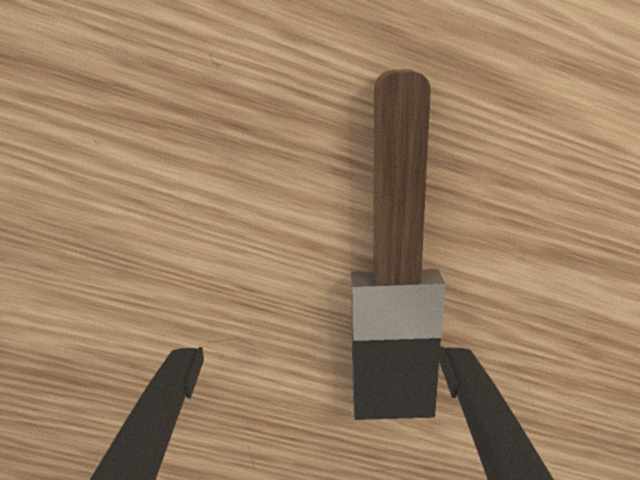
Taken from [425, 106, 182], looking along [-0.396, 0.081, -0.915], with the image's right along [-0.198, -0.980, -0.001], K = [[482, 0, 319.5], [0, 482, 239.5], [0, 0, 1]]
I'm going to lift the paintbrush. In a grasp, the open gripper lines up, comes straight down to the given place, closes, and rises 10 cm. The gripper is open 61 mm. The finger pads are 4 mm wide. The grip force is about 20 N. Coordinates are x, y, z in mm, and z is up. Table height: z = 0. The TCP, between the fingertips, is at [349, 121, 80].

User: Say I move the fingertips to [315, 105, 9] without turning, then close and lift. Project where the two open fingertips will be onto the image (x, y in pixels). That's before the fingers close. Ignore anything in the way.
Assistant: [301, 307] and [447, 306]

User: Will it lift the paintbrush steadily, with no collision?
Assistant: Yes

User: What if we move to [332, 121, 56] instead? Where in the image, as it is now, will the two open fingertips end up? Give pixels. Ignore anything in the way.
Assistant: [236, 351] and [427, 350]

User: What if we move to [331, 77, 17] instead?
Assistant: [361, 272] and [519, 272]
